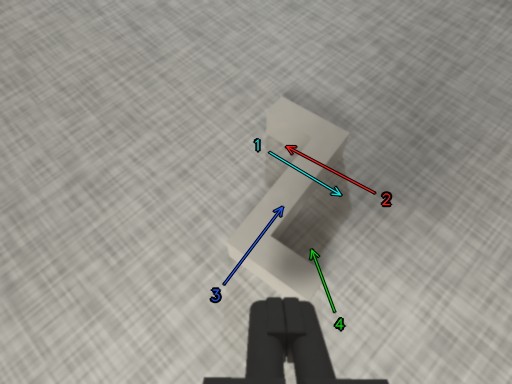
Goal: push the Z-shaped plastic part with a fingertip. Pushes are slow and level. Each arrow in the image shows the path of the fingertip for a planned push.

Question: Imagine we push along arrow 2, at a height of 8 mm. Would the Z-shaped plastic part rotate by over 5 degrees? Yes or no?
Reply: Yes
